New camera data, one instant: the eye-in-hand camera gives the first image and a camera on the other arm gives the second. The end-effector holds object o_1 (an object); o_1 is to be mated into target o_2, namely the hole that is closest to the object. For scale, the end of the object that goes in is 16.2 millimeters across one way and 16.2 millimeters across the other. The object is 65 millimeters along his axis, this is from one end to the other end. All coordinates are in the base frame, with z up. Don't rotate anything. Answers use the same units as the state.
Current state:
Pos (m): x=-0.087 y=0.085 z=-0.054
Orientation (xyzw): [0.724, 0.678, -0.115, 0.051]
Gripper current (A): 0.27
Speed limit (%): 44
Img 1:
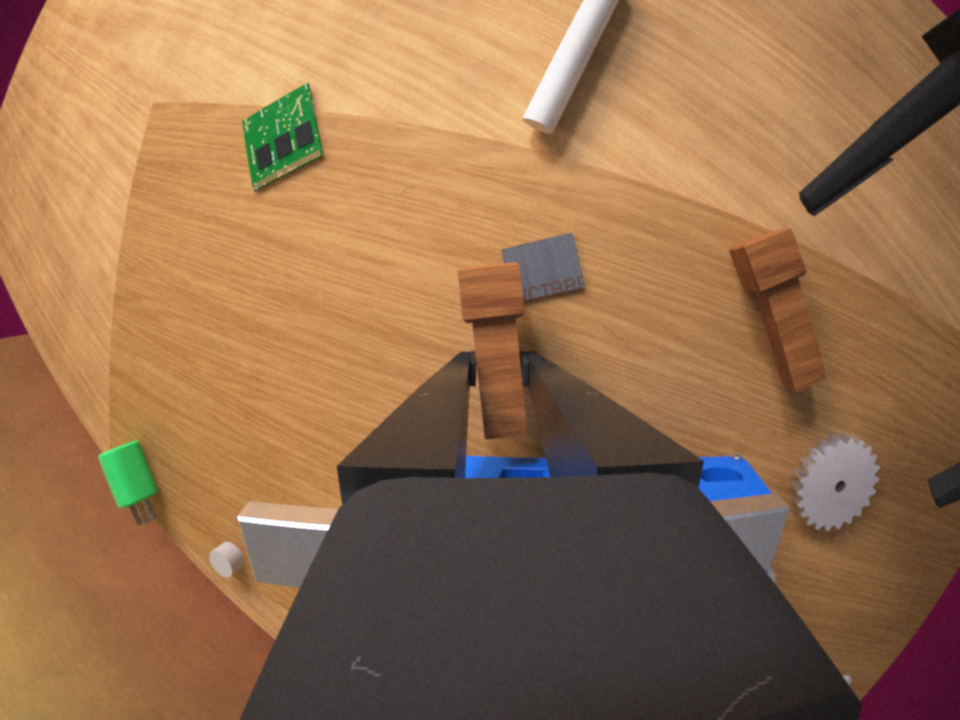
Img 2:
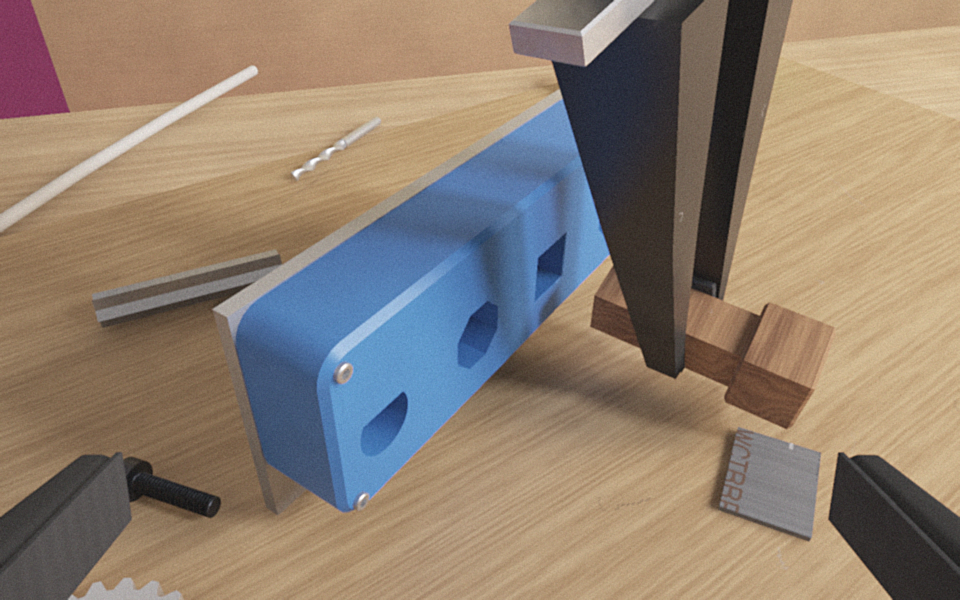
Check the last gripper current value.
0.27 A
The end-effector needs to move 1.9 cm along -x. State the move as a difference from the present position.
x=-0.019 y=0.000 z=0.000
